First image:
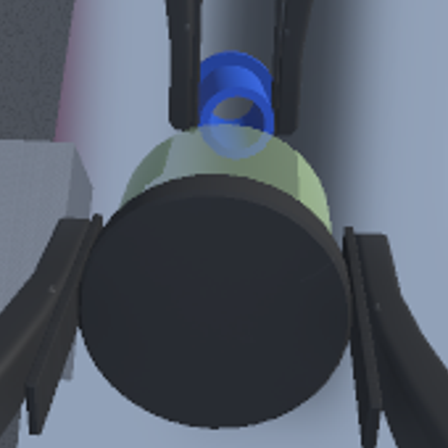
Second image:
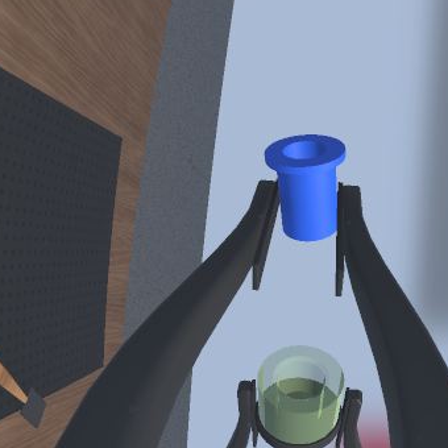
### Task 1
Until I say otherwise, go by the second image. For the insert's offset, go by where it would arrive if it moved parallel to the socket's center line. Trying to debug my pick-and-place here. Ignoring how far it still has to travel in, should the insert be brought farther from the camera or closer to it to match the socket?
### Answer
Closer

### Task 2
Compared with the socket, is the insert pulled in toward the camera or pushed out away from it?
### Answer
Pushed out

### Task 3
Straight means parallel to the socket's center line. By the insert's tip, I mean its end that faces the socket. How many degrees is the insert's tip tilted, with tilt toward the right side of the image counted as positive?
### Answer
6°

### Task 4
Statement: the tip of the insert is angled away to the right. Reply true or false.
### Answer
true

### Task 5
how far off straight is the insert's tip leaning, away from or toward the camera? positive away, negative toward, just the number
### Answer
-3°
